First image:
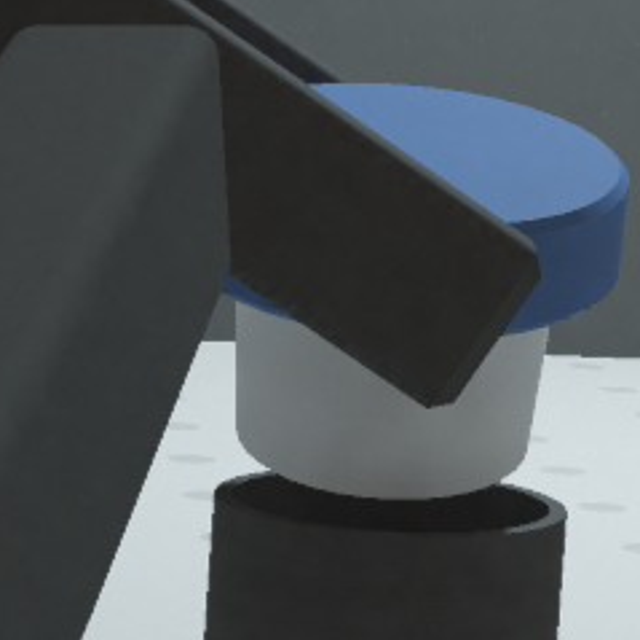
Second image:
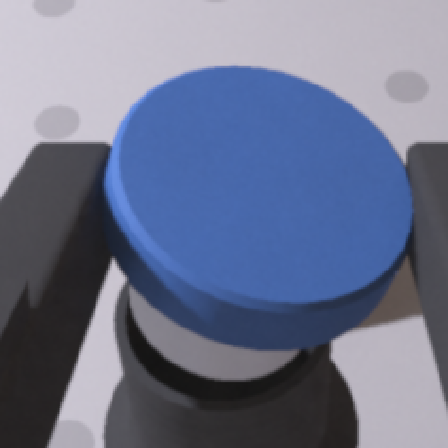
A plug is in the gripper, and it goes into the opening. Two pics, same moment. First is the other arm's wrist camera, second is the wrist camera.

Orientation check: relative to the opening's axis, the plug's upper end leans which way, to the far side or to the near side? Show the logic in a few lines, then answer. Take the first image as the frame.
If it were straight, the plug would be seen about 80° from end-on
It's seen about 66° from end-on
Its upper end leans 80 - 66 = 14° to the near side, so its lower end points to the far side
Answer: near side

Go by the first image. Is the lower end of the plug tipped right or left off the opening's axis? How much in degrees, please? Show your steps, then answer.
Lower end at [382, 435]
30 mm back along its center line: [407, 156]
If it were straight, that would be at [403, 141]
The difference has a component of 4.8 px right
At about 10.06 px/mm, that's 4.8 / 10.06 = 0.5 mm
Its upper end leans asin(0.5 / 30) = 1° that way, so its lower end points left
Answer: left, 1 deg

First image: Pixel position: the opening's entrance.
[391, 499]

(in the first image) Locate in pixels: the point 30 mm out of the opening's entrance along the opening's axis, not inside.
[413, 206]

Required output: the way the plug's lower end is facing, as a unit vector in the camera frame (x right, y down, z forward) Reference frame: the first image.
[-0.12, 0.95, 0.31]

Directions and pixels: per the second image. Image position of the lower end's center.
[222, 297]

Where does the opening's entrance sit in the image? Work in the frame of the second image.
[223, 313]

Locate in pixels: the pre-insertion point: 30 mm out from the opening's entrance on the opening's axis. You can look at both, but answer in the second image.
[215, 197]

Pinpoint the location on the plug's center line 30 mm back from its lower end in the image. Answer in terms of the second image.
[268, 178]

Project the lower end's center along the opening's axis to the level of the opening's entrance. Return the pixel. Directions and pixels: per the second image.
[223, 320]

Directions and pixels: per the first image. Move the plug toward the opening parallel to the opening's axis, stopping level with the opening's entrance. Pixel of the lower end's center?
[378, 499]
